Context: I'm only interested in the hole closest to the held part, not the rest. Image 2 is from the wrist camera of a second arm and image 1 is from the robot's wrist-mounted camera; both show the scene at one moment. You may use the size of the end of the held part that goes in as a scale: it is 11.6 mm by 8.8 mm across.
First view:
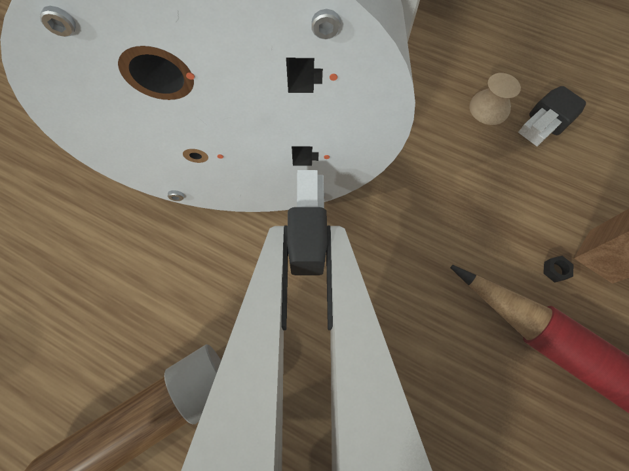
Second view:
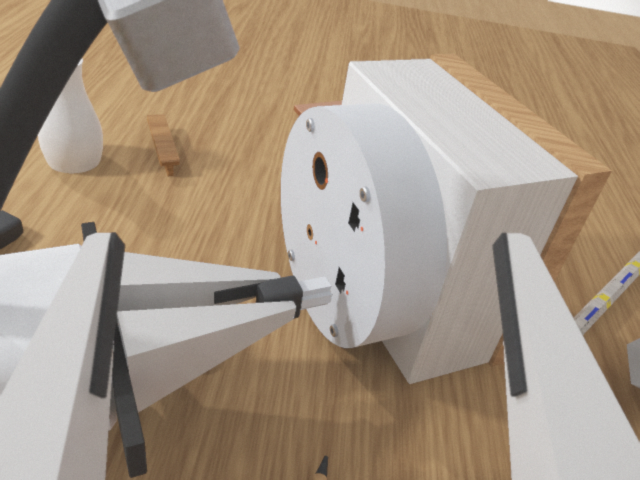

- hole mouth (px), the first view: (302, 156)
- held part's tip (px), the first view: (307, 178)
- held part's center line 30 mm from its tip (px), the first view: (307, 261)
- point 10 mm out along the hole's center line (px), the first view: (302, 181)
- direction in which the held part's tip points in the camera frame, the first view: [-0.01, -0.93, 0.38]
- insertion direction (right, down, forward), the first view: [0.00, -0.92, 0.38]
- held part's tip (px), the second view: (327, 290)
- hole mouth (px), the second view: (339, 280)
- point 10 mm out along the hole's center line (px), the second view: (320, 283)
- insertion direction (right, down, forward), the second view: [0.91, -0.14, 0.39]
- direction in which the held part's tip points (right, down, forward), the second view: [0.91, -0.15, 0.38]
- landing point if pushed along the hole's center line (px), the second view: (340, 287)
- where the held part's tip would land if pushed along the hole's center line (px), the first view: (307, 161)
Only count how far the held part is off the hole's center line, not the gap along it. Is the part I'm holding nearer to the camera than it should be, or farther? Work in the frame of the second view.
It's farther than it should be.
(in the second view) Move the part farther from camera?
No
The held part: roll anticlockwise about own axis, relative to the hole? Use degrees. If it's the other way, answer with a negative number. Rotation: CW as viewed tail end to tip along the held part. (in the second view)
0
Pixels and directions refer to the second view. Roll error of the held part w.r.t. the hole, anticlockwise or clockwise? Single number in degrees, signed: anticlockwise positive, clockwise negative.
0
